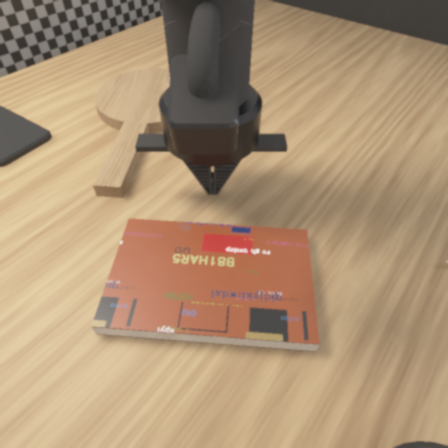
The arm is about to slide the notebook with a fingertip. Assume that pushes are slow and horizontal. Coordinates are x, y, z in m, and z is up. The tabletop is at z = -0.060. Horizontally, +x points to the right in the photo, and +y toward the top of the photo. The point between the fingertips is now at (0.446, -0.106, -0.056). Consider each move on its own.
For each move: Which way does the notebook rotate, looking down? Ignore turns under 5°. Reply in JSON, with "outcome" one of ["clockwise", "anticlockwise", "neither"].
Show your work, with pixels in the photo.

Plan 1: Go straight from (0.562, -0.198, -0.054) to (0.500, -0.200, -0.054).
Center of mass: (211, 277)
Path: (363, 274) to (282, 277)
Looking along the push, its line passes 0.002 m left of the center of mass.
That leaves almost no lever to turn it.
Answer: {"outcome": "neither"}

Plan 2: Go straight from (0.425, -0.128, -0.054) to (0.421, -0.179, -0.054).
Center of mass: (211, 277)
Path: (189, 207) to (180, 254)
Looking along the push, its line passes 0.027 m right of the center of mass.
Pushing on the right turns it counterclockwise.
Answer: {"outcome": "anticlockwise"}
